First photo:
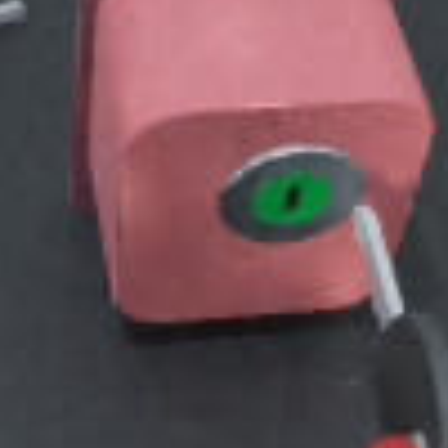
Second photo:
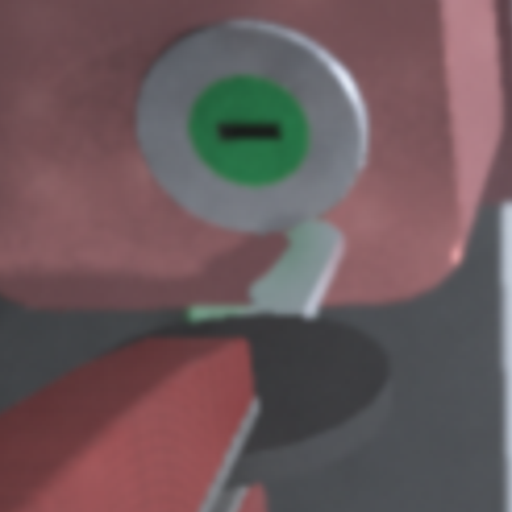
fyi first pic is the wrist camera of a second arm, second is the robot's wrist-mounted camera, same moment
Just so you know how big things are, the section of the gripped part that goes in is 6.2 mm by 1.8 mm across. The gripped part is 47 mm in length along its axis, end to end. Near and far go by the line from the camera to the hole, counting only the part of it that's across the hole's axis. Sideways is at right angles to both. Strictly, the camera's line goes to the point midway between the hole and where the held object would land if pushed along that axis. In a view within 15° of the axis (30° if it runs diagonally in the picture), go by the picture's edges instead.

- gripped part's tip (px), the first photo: (359, 209)
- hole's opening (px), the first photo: (292, 198)
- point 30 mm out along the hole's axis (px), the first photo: (337, 364)
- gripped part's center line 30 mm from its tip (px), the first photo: (409, 385)
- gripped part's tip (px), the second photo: (317, 229)
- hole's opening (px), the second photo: (249, 131)
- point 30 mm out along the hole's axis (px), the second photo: (168, 259)
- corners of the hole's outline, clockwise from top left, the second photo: (215, 122), (280, 121), (282, 140), (218, 141)
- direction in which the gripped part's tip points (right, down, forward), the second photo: [0.00, -0.37, 0.93]
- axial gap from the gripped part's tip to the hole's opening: 9.0 mm
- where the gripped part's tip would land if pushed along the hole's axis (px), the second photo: (335, 192)
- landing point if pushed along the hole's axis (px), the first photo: (345, 162)
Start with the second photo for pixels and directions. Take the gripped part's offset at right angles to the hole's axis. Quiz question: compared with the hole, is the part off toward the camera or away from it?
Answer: Away from it
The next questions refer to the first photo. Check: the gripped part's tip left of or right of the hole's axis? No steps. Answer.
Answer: right
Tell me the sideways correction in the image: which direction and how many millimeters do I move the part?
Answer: Left, 9.0 mm
